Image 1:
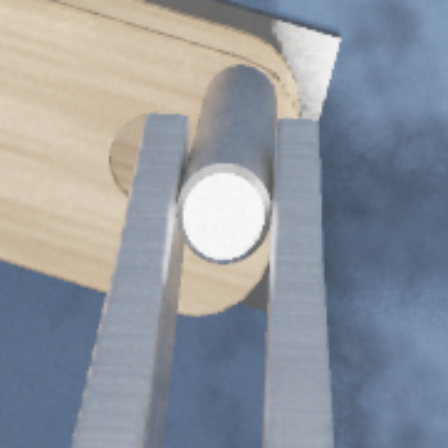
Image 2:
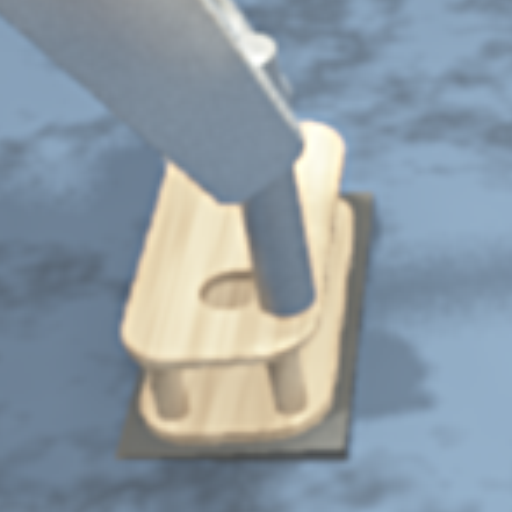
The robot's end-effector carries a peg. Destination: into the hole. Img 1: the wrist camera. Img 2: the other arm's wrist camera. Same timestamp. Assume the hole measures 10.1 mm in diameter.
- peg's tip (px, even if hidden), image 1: (240, 101)
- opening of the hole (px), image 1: (153, 159)
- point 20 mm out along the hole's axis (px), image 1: (134, 217)
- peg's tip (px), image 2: (288, 303)
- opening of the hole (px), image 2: (232, 289)
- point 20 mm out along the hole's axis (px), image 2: (207, 169)
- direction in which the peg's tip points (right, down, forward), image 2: [0.11, 0.74, 0.66]
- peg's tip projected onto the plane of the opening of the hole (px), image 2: (291, 317)
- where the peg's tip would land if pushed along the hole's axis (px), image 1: (241, 96)

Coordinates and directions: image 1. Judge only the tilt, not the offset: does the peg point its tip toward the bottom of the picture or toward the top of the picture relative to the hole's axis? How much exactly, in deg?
0 degrees

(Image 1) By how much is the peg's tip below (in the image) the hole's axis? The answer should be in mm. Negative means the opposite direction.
-6.8

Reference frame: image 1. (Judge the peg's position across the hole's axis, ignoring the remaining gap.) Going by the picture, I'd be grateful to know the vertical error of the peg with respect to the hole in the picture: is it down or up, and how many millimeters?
Up, 6.8 mm
